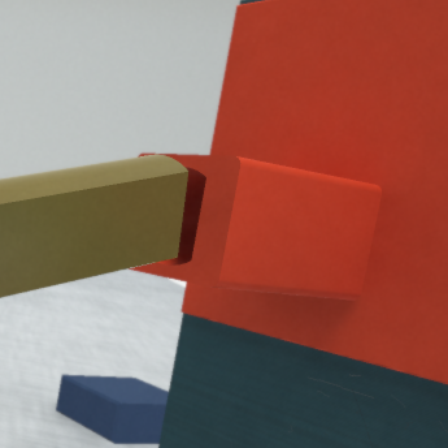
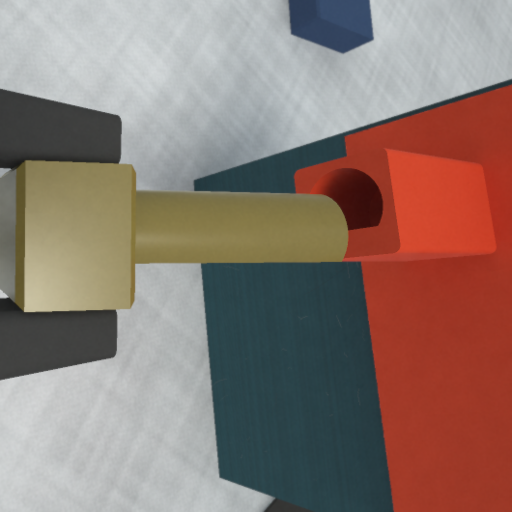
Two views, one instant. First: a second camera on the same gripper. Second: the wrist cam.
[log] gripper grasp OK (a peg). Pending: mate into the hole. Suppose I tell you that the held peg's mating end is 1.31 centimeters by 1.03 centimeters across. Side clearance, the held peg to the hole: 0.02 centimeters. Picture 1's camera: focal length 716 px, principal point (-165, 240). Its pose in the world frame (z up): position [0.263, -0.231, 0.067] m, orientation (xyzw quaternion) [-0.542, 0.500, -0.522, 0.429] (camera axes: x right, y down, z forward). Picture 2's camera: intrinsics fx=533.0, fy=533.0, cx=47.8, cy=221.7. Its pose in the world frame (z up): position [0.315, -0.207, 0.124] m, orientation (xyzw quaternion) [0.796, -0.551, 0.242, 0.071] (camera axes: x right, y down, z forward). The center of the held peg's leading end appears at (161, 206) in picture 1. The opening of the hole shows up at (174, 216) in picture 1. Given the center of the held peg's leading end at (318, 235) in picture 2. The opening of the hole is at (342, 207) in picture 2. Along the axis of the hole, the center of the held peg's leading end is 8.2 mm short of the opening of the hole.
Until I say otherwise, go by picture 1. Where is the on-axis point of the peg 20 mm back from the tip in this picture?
(29, 232)

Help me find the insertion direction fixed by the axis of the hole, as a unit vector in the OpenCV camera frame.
[0.91, 0.09, 0.41]

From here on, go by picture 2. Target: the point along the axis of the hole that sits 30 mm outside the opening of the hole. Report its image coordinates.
(209, 198)

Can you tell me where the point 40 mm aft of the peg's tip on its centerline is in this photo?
(75, 234)

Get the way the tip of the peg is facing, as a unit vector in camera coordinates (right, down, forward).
[0.98, 0.01, 0.22]

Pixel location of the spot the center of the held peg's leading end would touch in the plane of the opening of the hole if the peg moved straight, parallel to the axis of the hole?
(351, 236)

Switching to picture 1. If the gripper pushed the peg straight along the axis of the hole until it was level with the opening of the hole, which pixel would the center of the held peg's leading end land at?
(207, 213)

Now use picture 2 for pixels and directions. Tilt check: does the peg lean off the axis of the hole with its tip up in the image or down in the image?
up

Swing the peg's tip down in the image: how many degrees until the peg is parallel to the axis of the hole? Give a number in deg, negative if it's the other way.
2

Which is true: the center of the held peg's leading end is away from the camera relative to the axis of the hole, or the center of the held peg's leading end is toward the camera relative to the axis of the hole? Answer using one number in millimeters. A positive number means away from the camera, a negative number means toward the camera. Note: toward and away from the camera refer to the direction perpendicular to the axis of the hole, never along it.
-1.8

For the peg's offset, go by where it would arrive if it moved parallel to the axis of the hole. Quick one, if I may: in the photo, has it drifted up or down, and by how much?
Down, 4.7 mm

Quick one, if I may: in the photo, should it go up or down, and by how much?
Up, 4.7 mm

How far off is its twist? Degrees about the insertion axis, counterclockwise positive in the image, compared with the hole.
-9

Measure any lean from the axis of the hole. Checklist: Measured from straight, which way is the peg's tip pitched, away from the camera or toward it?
The tip is pitched 15° toward the camera.

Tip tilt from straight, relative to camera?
15° toward the camera.

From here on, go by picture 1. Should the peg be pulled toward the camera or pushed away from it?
pushed

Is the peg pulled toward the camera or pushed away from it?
pulled

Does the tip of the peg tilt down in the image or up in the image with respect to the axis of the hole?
up
